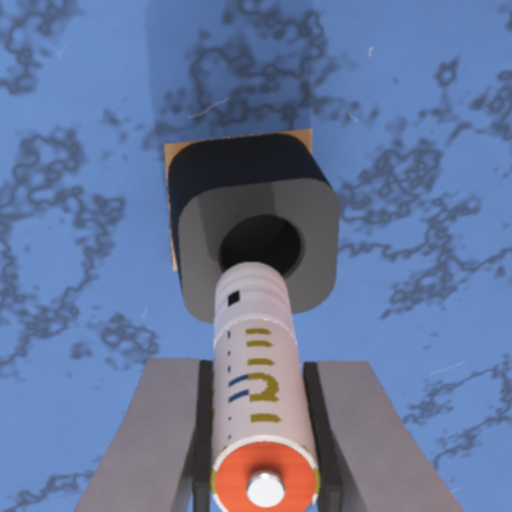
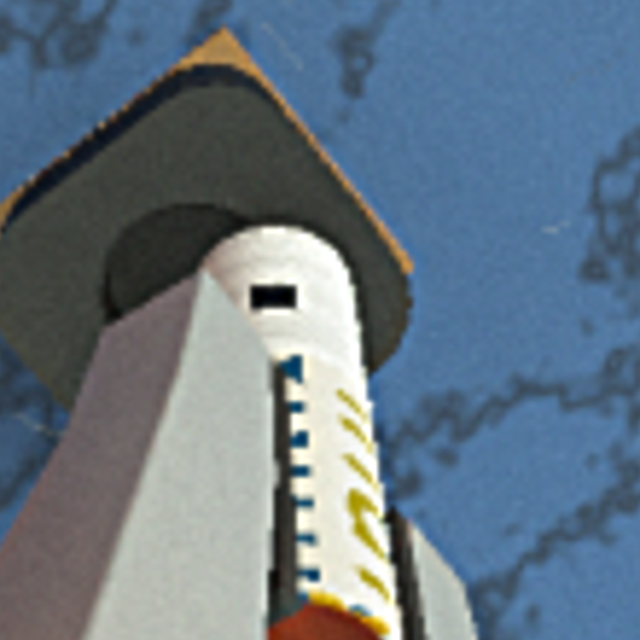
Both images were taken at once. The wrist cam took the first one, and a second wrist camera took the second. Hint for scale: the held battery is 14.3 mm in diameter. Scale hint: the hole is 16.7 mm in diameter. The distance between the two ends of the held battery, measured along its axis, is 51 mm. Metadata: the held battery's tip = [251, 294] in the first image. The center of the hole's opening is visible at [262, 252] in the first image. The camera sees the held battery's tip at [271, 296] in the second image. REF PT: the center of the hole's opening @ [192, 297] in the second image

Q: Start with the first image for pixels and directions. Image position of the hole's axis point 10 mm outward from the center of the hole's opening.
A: [274, 283]
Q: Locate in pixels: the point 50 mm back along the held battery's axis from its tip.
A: [265, 484]
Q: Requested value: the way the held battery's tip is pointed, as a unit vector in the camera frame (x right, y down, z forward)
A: [0.03, -0.26, 0.96]
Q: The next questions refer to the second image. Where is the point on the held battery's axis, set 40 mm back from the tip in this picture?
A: [285, 580]
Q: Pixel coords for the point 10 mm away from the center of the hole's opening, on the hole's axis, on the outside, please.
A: [195, 326]
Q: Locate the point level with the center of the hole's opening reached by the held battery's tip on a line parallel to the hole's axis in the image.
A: [267, 283]
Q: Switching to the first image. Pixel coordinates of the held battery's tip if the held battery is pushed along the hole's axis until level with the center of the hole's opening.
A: [246, 279]
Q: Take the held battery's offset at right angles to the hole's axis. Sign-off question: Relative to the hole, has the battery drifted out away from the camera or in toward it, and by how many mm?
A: Out away from the camera, 5 mm
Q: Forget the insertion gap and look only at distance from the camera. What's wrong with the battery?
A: Too far from the camera.
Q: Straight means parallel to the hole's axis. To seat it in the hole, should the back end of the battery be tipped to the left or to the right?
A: right
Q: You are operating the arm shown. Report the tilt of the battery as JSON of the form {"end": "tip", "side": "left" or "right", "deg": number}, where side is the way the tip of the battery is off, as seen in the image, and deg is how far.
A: {"end": "tip", "side": "right", "deg": 7}
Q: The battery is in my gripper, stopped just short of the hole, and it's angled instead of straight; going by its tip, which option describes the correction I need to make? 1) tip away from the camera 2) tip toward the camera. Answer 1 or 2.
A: 2
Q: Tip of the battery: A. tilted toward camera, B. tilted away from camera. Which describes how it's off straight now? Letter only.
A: B
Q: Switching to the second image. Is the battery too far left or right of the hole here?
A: right
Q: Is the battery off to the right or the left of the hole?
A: It's off to the right.
